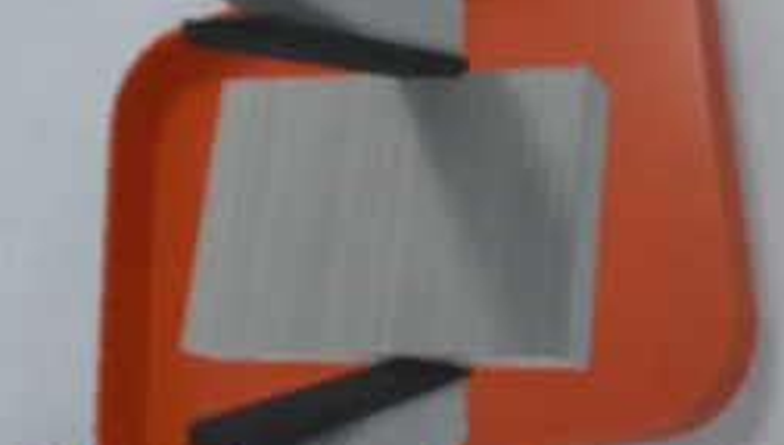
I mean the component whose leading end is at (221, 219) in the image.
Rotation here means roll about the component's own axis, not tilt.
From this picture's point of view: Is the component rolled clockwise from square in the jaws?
yes
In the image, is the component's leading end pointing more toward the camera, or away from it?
away
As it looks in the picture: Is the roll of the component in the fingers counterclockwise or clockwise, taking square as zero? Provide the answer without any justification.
clockwise
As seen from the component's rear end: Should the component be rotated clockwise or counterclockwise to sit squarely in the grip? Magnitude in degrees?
counterclockwise, 16.4°
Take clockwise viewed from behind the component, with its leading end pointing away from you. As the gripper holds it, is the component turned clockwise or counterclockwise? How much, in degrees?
clockwise, 16.4°
